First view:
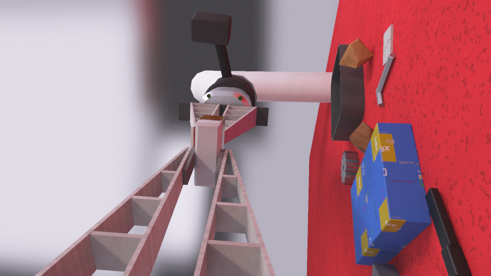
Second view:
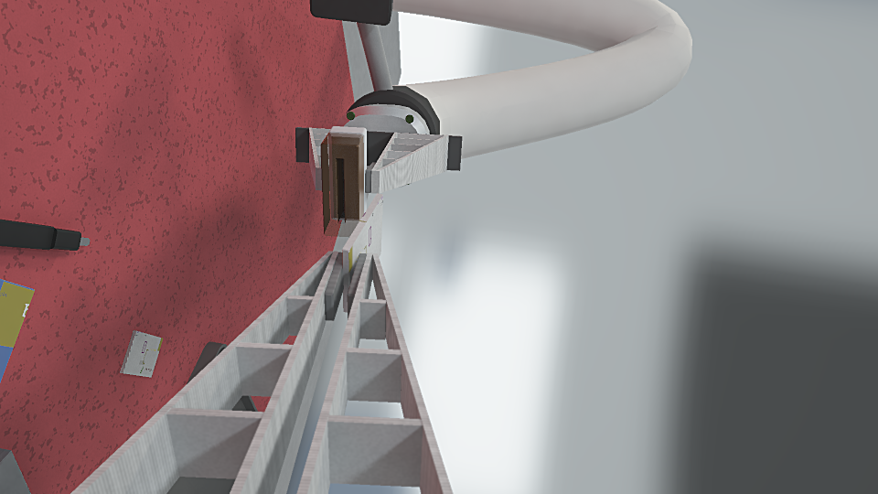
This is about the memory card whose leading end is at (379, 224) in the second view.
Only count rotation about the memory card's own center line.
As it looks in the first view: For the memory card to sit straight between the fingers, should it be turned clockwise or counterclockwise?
Clockwise

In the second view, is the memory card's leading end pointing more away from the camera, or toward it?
Away

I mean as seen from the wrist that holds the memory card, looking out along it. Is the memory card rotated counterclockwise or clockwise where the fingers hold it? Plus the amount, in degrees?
2.2° clockwise
